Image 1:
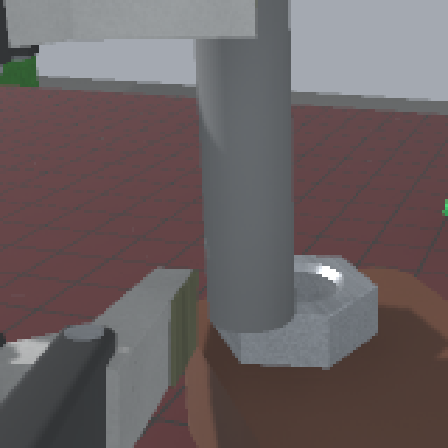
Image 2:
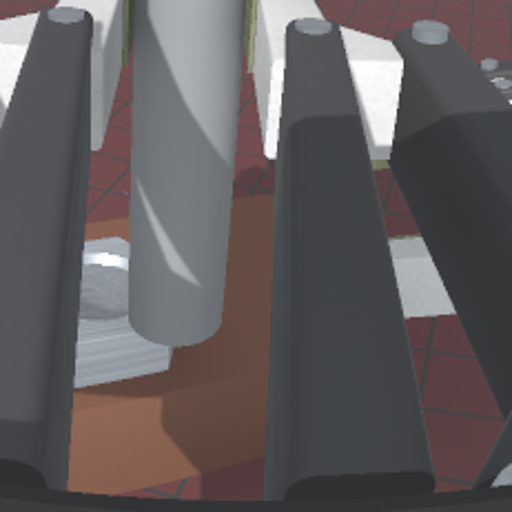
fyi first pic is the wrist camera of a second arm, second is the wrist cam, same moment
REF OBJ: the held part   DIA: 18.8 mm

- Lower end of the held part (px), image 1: [252, 313]
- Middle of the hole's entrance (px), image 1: [294, 281]
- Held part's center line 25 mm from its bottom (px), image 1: [248, 204]
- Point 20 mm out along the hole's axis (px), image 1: [293, 202]
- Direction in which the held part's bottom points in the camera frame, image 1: [0.00, 0.95, 0.32]
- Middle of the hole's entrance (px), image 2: [97, 285]
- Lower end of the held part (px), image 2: [174, 316]
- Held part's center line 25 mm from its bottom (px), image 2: [180, 217]
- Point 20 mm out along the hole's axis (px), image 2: [97, 208]
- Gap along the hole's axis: 0.2 mm
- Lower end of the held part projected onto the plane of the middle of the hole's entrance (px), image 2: [174, 317]
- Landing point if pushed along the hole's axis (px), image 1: [252, 314]
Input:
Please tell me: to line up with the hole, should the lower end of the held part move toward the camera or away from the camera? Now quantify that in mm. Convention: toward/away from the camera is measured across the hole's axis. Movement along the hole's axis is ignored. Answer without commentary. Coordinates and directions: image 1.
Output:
Away, 16.2 mm
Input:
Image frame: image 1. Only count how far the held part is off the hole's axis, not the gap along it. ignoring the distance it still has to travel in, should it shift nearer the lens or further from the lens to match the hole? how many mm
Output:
further from the lens, 16.2 mm
